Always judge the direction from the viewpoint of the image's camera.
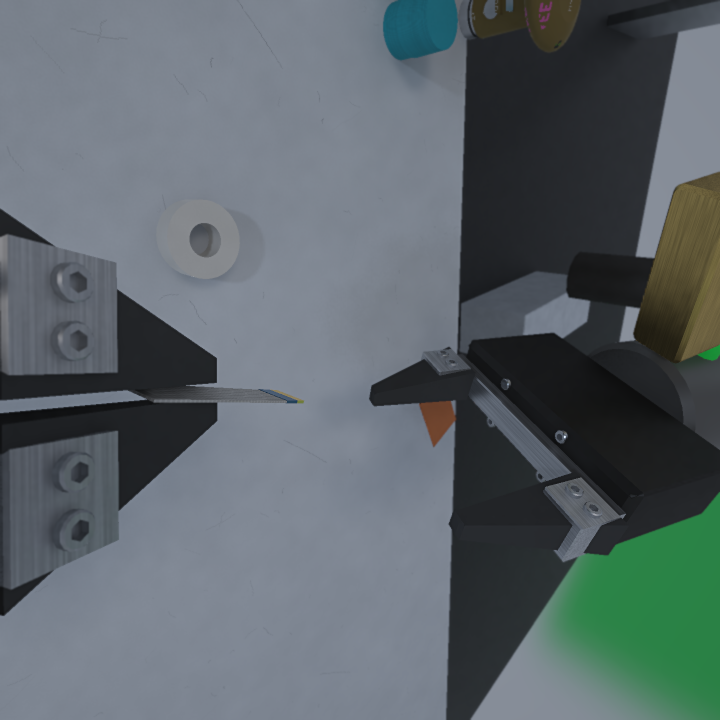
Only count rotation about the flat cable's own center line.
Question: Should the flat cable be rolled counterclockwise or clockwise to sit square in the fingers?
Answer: counterclockwise
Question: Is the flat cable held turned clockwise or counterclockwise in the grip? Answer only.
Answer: clockwise
